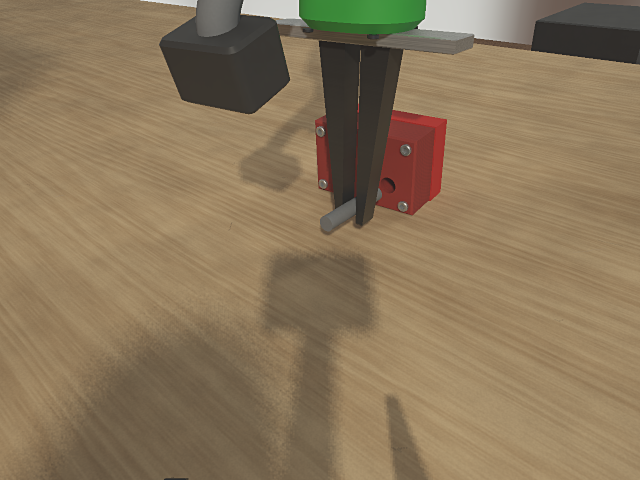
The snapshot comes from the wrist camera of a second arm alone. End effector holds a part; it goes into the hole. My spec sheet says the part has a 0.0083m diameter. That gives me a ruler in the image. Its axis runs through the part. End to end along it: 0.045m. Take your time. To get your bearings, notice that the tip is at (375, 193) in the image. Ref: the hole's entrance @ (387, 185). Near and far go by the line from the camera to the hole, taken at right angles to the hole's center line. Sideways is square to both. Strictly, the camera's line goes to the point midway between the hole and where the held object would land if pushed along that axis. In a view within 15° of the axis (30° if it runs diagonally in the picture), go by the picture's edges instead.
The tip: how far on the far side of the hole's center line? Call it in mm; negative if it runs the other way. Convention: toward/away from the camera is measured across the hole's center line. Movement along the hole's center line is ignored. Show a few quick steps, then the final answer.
Tip at (375, 193), hole at (387, 185)
Gap along the axis ≈ 13.4 mm
Pushed straight in, it lands at (387, 184)
Its miss has a component of 0.5 px nearer to the camera
Scale that way ≈ 1.36 px/mm
Offset = 0.5 / 1.36 = 0.4 mm
So: -0.4

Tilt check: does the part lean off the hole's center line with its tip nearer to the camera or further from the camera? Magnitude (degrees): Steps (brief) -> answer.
If it were straight, the part would be seen about 40° from end-on
It's seen about 41° from end-on
Its back end leans 41 - 40 = 1° further from the camera, so its tip points nearer to the camera
So: Nearer, 1 degree

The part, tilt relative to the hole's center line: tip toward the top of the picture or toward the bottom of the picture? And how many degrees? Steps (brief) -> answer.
Tip at (375, 193)
30 mm back along its center line: (344, 212)
If it were straight, that would be at (347, 216)
The difference has a component of 4.3 px toward the top of the picture
At about 1.89 px/mm, that's 4.3 / 1.89 = 2.3 mm
Its back end leans asin(2.3 / 30) = 4° that way, so its tip points toward the bottom of the picture
So: Down, 4 degrees
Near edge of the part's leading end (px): (380, 189)
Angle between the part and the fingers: 92 degrees
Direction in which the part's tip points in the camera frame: [0.63, -0.40, 0.66]
